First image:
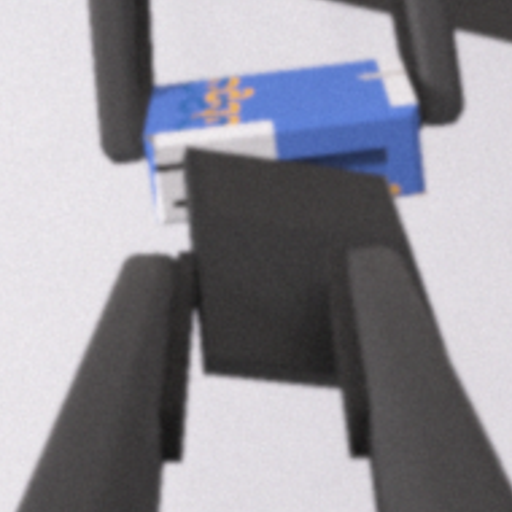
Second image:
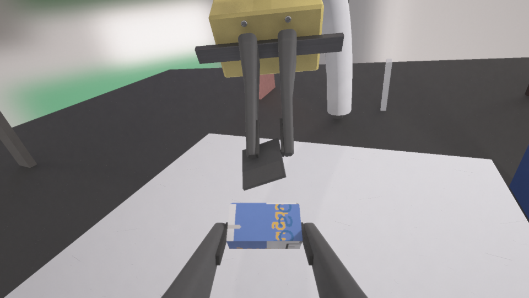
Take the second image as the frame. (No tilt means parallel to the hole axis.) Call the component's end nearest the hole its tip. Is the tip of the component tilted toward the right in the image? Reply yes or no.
yes

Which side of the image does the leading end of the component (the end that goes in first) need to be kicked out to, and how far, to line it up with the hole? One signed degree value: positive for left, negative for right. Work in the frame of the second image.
4°

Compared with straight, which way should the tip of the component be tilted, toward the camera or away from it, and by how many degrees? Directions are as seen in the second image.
Away from the camera, 13°

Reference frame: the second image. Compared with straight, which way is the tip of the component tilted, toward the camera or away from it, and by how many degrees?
Toward the camera, 13°

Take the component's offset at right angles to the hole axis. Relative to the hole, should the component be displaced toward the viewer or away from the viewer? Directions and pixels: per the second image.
Away from the viewer

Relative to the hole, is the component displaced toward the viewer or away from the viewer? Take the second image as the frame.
Toward the viewer

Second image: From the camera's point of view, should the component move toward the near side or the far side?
Toward the far side.
